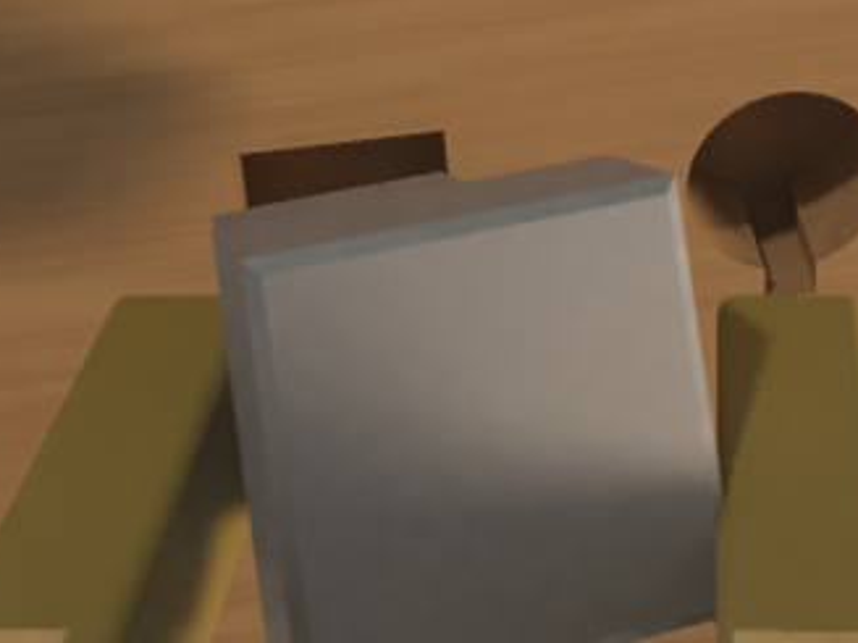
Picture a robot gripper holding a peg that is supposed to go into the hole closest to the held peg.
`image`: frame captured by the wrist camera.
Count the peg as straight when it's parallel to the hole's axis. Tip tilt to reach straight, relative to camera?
27° toward the camera.
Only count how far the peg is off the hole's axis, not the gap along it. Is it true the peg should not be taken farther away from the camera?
No
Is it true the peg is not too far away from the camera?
Yes
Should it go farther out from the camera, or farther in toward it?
Farther out from the camera, 3.9 mm.
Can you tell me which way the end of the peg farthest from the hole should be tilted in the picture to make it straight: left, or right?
Left
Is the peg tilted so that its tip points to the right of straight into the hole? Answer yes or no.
no
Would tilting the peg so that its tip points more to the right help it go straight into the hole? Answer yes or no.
yes
